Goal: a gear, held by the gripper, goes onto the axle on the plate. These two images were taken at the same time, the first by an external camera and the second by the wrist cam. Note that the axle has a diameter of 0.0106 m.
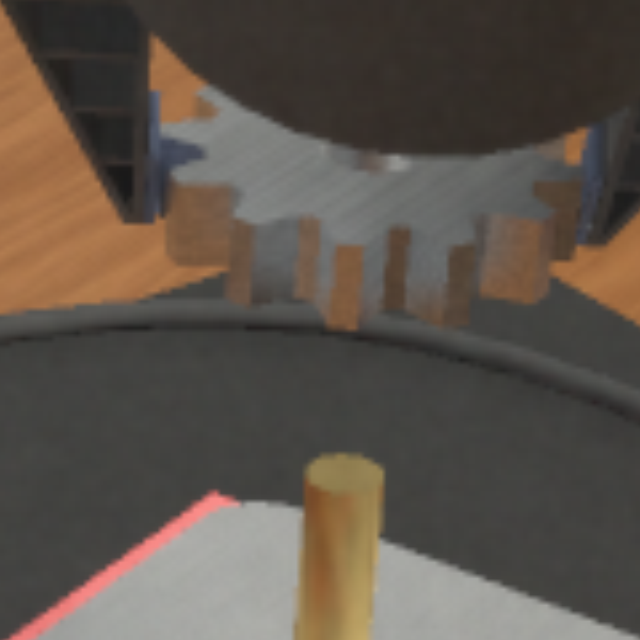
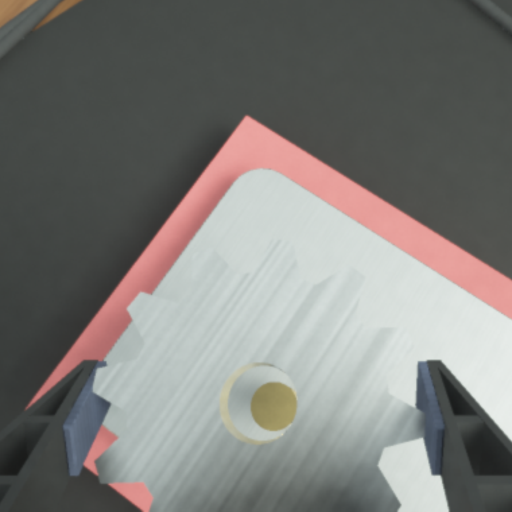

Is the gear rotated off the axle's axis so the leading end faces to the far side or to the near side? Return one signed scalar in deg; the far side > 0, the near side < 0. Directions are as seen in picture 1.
0

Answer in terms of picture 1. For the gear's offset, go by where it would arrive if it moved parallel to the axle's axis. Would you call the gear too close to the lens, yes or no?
No
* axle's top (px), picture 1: [345, 474]
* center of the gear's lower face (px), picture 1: [364, 232]
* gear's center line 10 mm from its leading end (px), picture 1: [370, 159]
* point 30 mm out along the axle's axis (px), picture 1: [362, 270]
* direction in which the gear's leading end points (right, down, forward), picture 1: [-0.06, 0.79, 0.60]
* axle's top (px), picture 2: [273, 406]
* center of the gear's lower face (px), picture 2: [263, 402]
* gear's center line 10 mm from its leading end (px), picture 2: [258, 402]
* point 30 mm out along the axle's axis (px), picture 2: [264, 406]
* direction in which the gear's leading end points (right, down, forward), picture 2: [0.00, 0.32, 0.95]
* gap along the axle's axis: 35.0 mm
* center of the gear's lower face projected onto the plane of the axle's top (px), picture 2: [274, 402]
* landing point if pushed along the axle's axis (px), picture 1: [345, 471]

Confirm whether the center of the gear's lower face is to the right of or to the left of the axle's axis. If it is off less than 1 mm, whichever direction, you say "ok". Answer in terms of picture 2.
ok
